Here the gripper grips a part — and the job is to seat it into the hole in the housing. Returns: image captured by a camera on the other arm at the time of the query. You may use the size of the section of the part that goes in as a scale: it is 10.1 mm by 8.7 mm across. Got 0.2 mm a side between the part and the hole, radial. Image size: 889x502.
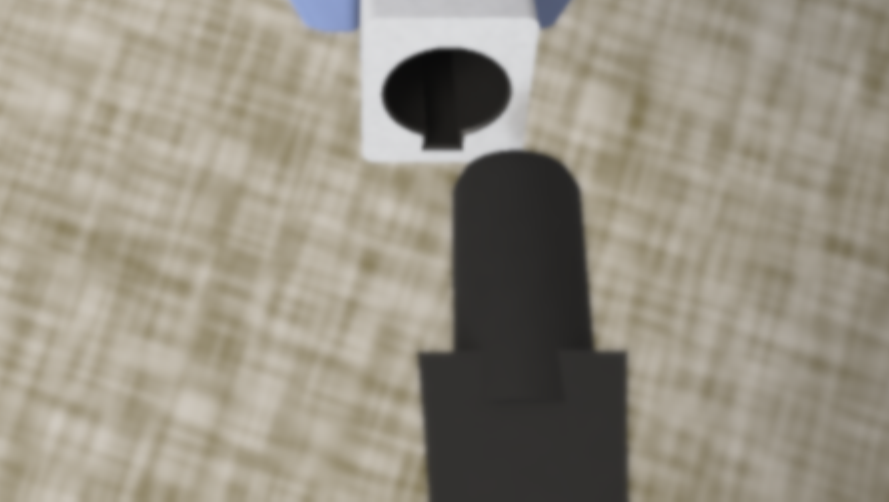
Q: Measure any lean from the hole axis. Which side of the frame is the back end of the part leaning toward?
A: Left
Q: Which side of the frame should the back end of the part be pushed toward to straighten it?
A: Right
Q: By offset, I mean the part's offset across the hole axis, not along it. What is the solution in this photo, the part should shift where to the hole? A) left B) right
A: A
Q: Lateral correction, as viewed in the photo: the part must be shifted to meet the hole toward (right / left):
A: Left
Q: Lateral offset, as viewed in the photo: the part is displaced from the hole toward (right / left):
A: Right
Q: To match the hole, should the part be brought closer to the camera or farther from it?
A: Closer
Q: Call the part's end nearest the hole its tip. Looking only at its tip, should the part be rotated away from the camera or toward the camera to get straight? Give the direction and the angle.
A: Away from the camera, 9°
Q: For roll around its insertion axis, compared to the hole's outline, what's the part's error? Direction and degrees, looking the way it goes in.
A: Counterclockwise 9°
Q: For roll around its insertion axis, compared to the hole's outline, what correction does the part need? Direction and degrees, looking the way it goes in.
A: Clockwise 9°
